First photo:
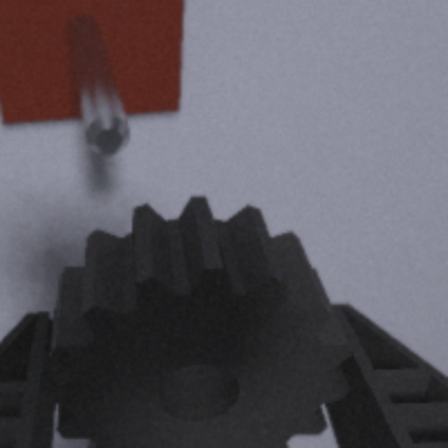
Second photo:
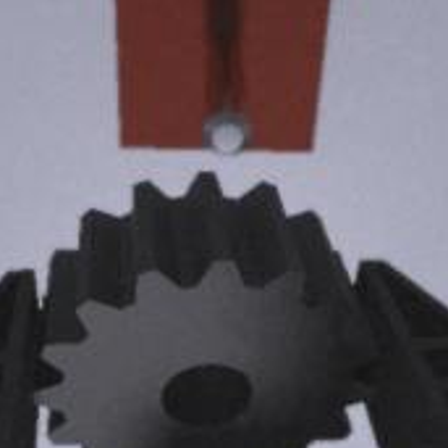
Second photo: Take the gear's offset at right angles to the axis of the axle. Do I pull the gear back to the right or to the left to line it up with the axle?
right
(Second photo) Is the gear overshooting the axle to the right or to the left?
left
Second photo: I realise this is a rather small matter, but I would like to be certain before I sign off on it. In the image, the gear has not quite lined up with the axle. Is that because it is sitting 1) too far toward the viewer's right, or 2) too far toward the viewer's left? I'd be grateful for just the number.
2
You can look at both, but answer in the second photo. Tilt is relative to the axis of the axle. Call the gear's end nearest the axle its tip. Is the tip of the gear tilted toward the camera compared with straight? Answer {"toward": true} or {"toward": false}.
{"toward": true}
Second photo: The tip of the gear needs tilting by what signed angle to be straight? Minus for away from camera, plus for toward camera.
-7°
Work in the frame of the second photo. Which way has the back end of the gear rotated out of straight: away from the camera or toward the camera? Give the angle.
Away from the camera, 7°
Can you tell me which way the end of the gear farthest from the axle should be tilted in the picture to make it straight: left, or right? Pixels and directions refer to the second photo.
Left
